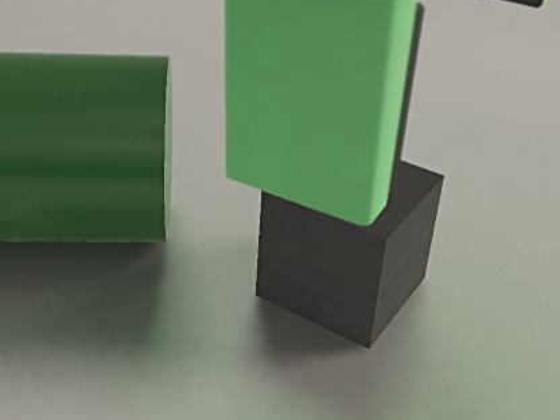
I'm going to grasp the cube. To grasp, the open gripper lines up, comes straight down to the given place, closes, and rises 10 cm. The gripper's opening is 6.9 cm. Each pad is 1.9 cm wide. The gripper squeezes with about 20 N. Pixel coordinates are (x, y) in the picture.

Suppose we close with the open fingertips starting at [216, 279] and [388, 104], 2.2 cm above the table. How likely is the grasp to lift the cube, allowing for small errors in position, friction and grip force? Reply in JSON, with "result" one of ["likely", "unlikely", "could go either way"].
{"result": "could go either way"}
